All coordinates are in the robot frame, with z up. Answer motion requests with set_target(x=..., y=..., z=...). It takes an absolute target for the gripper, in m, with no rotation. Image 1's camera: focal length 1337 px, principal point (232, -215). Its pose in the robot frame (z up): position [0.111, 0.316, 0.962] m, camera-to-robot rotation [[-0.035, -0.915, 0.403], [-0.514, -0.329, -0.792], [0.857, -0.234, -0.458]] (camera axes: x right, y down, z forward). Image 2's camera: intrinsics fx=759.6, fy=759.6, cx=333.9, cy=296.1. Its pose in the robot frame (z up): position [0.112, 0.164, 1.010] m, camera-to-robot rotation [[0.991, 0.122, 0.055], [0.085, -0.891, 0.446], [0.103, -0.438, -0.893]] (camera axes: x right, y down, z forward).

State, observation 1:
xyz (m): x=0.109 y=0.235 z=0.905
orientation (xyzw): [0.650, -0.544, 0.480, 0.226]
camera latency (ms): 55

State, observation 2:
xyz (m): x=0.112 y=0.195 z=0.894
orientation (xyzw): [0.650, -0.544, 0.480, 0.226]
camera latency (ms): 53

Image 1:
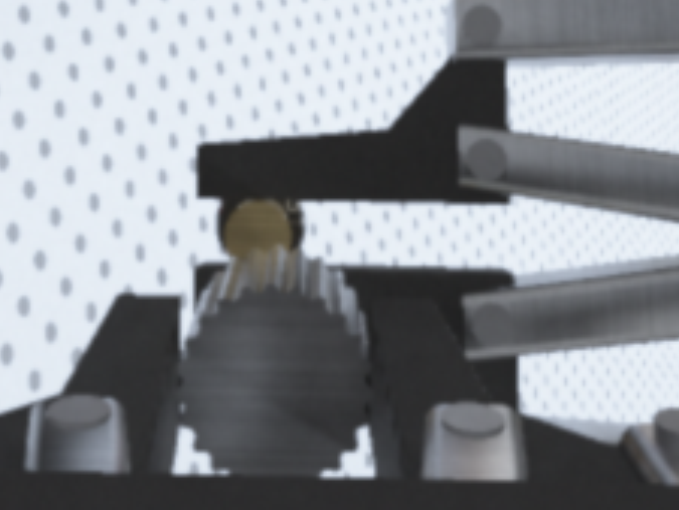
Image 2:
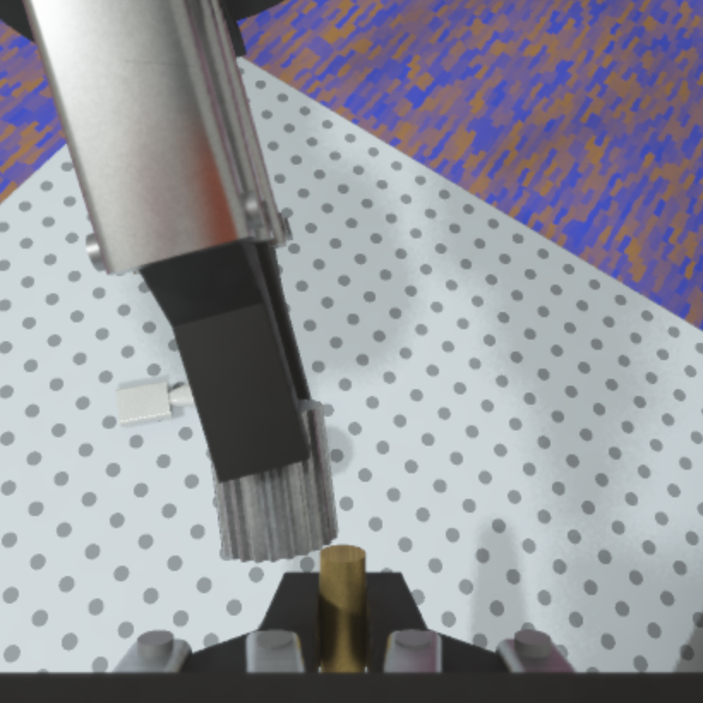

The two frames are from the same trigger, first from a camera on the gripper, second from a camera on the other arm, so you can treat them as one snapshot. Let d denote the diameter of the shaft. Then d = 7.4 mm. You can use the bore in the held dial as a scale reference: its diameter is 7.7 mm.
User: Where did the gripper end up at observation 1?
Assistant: x=0.109 y=0.235 z=0.905
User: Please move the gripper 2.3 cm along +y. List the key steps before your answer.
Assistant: Now at x=0.112 y=0.195 z=0.894
Move by x=0.000 y=0.023 z=0.000
x: 0.112 + 0.000 = 0.112
y: 0.195 + 0.023 = 0.218
z: 0.894 + 0.000 = 0.894
=> set_target(x=0.112, y=0.218, z=0.894)
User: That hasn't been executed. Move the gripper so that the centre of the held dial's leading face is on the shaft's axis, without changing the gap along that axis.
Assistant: set_target(x=0.122, y=0.197, z=0.893)
